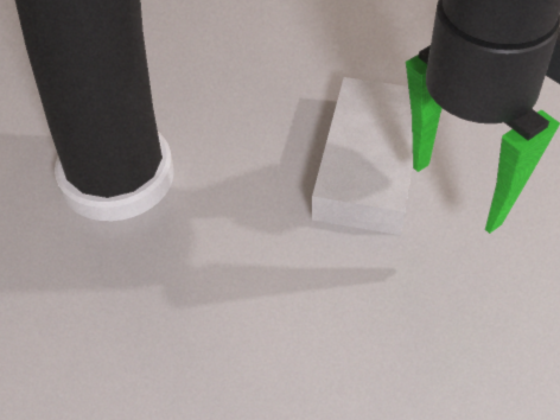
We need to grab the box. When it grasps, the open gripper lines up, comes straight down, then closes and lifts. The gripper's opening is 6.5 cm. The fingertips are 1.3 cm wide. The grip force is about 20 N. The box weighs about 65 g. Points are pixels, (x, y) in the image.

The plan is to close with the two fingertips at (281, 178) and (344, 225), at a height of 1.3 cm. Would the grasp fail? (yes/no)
yes
